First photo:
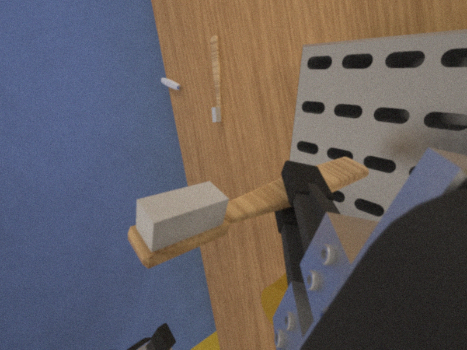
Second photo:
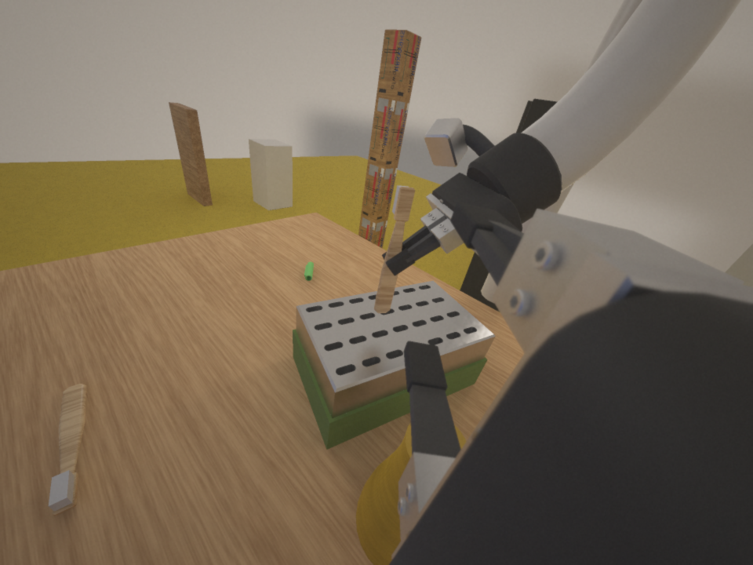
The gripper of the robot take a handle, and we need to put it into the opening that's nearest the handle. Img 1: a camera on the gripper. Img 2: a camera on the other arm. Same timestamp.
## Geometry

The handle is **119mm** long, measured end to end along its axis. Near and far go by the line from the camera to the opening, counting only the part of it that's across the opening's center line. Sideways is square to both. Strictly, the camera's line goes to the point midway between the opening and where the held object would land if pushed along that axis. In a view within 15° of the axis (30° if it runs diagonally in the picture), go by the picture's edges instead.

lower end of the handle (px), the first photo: [357, 165]
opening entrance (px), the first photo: [379, 164]
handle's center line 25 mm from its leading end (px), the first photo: [333, 174]
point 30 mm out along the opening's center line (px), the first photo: [356, 173]
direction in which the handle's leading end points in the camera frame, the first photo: [0.75, -0.19, 0.63]
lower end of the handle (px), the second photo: [381, 312]
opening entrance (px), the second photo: [380, 333]
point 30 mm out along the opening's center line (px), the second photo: [385, 310]
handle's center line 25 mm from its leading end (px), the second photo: [385, 291]
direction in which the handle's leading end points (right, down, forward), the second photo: [-0.15, 0.83, 0.54]
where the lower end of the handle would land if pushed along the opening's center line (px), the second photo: [377, 332]
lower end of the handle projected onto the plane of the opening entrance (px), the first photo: [377, 158]

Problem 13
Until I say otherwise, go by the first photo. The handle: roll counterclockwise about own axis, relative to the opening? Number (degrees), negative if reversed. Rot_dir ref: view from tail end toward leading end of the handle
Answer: -15

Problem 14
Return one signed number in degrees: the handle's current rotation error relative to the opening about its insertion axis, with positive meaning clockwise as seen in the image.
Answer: 15
